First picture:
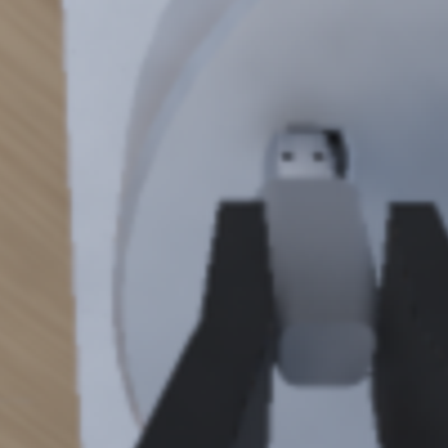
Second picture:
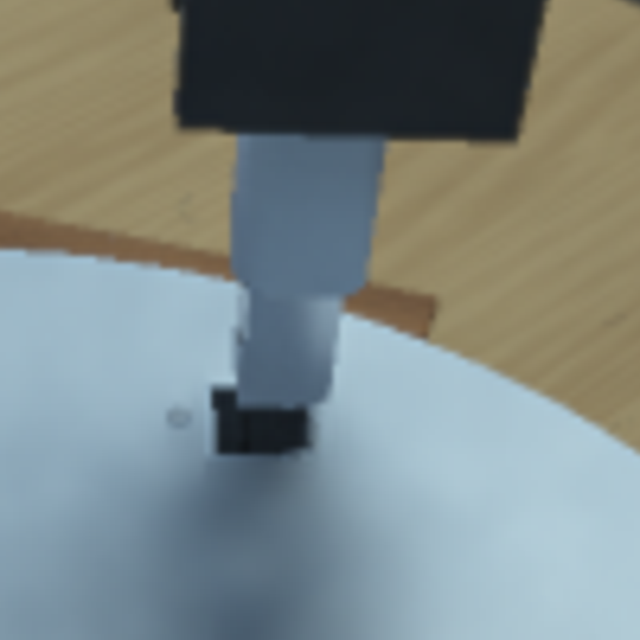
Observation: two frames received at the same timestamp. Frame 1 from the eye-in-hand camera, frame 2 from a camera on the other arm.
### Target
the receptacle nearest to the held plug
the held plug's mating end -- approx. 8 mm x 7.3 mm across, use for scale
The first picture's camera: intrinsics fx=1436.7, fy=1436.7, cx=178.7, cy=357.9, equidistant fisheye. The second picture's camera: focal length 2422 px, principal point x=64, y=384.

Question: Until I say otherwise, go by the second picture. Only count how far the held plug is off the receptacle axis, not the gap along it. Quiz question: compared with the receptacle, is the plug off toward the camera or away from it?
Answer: Away from it
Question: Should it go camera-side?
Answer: Yes.
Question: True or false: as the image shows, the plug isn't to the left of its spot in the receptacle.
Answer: True
